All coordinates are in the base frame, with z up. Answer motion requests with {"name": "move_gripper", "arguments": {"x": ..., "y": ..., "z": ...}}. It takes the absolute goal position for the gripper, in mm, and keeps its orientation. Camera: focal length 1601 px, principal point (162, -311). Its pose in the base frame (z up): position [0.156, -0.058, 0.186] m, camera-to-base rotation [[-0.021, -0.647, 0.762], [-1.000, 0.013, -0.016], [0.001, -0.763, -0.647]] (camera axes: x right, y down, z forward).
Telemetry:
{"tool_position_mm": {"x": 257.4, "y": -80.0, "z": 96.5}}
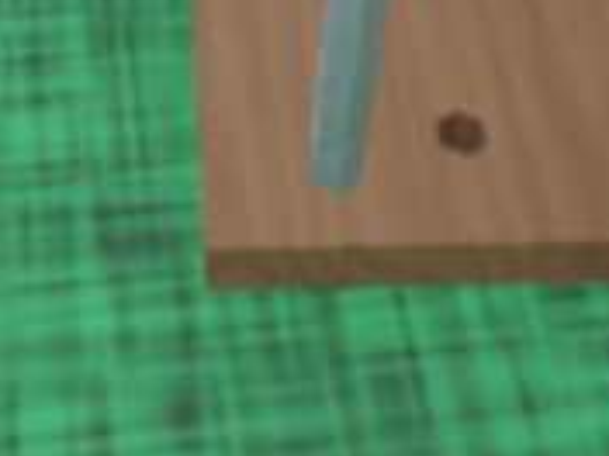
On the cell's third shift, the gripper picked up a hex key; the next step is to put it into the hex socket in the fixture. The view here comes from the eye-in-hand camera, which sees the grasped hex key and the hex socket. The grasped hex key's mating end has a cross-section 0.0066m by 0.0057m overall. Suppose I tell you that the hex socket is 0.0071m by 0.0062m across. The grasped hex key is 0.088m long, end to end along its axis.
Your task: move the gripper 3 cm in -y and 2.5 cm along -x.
{"name": "move_gripper", "arguments": {"x": 232.4, "y": -110.0, "z": 96.5}}

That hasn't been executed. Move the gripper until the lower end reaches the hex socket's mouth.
{"name": "move_gripper", "arguments": {"x": 273.4, "y": -99.3, "z": 80.3}}
